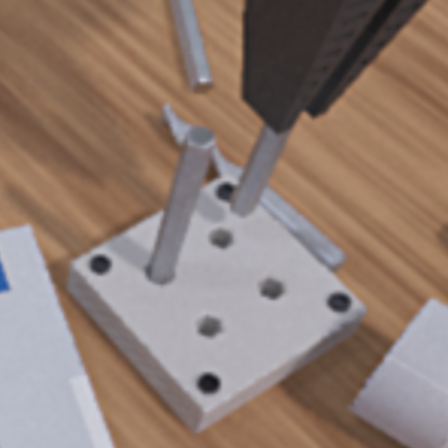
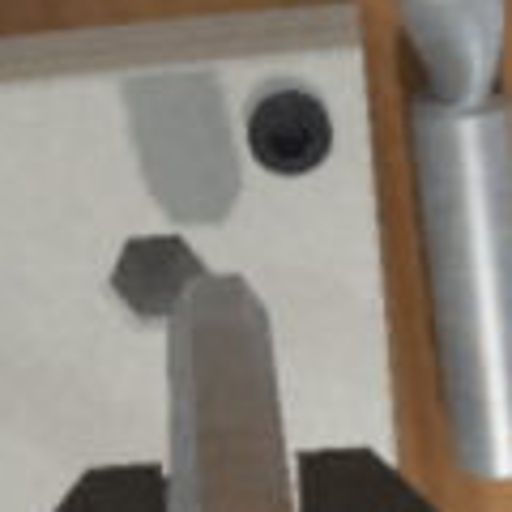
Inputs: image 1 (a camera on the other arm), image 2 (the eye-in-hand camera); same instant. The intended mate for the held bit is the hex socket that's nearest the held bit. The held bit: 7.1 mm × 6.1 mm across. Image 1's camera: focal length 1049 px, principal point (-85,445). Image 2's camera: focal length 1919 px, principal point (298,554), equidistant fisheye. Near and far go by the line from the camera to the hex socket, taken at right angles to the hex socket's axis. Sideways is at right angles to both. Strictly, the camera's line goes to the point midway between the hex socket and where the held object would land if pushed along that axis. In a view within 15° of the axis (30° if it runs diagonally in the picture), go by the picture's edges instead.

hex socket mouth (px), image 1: (221,236)
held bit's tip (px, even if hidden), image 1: (240,208)
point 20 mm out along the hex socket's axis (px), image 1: (239,187)
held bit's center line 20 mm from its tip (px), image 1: (265,154)
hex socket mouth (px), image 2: (158,280)
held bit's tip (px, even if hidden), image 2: (217,312)
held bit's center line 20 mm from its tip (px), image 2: (227,452)
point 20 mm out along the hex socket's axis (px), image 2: (136,408)
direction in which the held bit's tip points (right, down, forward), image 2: [-0.07, -0.53, 0.84]
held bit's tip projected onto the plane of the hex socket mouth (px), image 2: (221,267)
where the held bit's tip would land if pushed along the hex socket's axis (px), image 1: (233,227)
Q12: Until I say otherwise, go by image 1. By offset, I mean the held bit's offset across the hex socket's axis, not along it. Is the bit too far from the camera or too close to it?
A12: Too far from the camera, by 4.3 mm.
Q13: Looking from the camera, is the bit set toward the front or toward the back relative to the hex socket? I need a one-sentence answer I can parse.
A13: It is set toward the back.
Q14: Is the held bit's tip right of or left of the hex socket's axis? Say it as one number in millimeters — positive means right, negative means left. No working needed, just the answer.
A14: 2.2
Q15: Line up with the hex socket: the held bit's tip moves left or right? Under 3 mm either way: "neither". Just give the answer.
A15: neither
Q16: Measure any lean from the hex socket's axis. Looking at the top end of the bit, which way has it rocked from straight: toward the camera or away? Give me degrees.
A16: Away from the camera, 3°
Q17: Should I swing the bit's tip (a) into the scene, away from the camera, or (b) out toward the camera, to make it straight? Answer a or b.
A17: a
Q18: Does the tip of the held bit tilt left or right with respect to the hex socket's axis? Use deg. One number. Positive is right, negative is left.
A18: -3
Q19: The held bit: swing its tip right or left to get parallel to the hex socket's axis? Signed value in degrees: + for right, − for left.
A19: 3
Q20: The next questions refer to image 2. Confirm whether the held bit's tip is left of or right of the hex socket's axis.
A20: right
